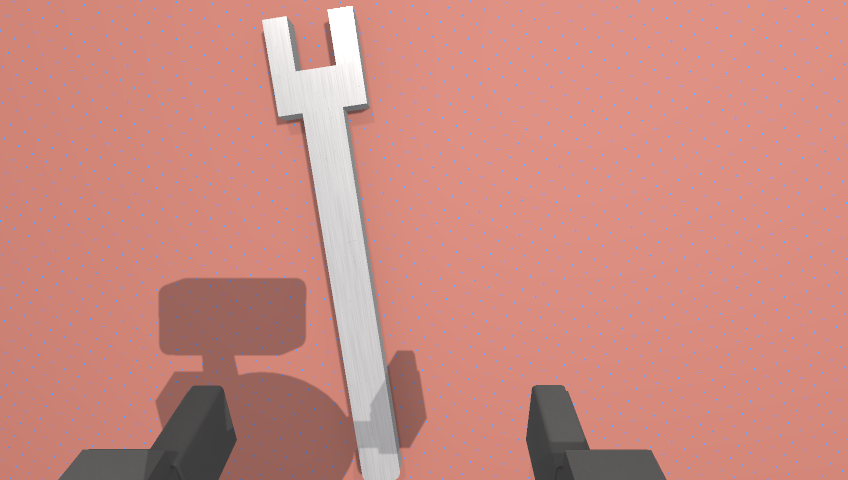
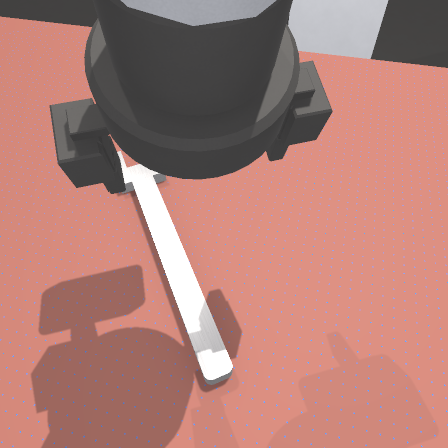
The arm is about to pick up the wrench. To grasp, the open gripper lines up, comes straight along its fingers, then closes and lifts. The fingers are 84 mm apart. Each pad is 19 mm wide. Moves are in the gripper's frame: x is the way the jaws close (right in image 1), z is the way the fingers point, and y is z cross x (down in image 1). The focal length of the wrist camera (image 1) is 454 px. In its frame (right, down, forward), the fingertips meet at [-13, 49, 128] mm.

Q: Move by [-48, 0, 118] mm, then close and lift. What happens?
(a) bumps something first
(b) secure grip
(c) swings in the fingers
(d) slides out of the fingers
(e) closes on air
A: b

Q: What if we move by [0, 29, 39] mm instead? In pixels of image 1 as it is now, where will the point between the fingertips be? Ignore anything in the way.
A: [393, 391]

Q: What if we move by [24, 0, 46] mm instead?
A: [455, 318]

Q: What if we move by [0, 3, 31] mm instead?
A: [388, 351]
